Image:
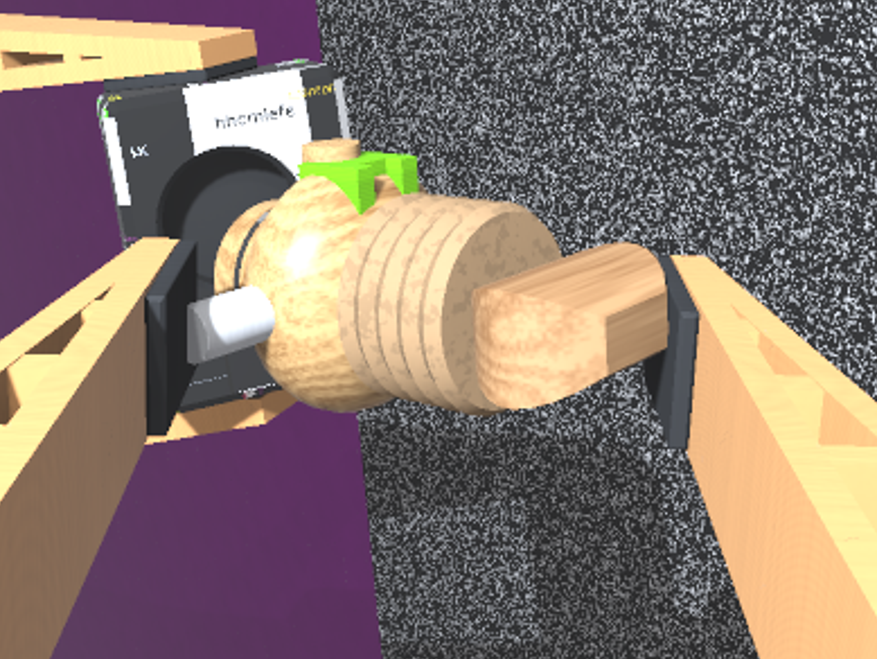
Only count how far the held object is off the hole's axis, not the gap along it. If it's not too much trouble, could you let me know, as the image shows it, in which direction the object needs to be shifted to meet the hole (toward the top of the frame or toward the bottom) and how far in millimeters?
Toward the top of the frame, 2.2 mm
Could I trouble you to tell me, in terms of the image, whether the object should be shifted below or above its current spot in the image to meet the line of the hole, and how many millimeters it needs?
Above, 2.2 mm
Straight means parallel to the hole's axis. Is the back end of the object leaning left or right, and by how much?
Right, 32.0°
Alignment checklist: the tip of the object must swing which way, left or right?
right
